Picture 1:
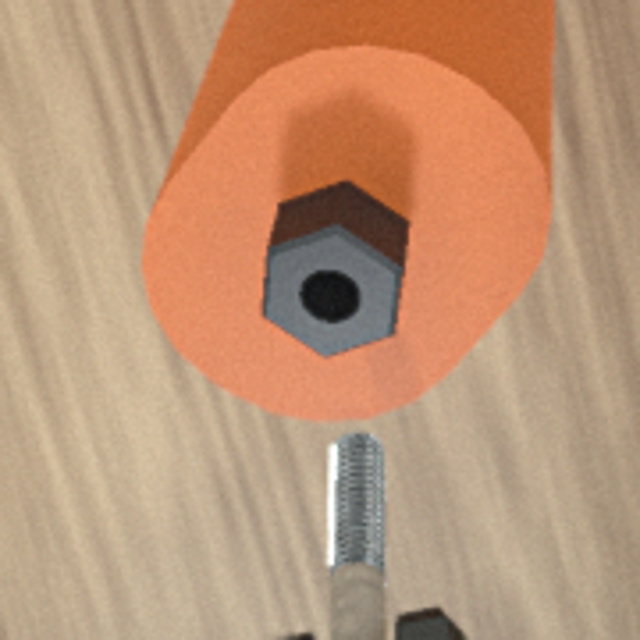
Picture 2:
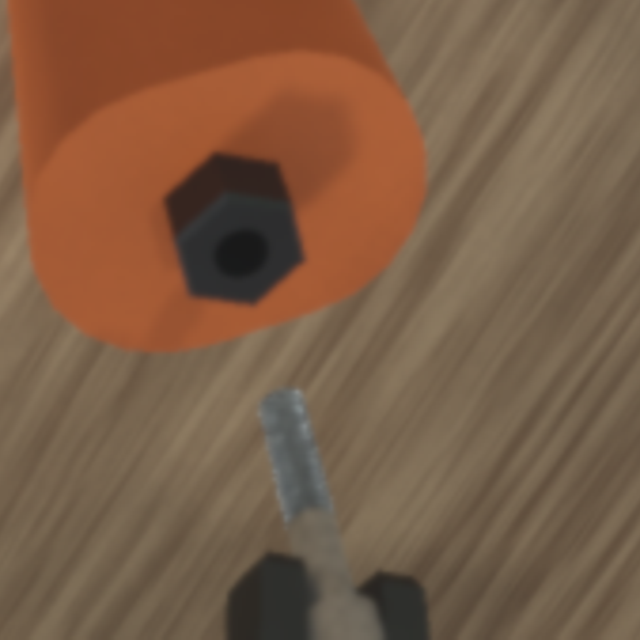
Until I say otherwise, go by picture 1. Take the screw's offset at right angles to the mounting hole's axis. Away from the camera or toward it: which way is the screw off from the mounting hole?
away
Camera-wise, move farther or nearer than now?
Nearer
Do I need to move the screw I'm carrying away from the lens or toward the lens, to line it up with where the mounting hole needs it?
I need to move it toward the lens.
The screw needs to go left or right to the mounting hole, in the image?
Left
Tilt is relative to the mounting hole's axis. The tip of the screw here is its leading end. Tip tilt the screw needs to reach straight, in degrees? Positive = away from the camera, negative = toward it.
+5°
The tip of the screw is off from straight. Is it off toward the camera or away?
toward
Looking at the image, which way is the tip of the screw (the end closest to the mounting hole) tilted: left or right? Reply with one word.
left
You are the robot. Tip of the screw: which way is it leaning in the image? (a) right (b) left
b
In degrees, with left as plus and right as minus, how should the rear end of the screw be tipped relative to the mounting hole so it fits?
+7°
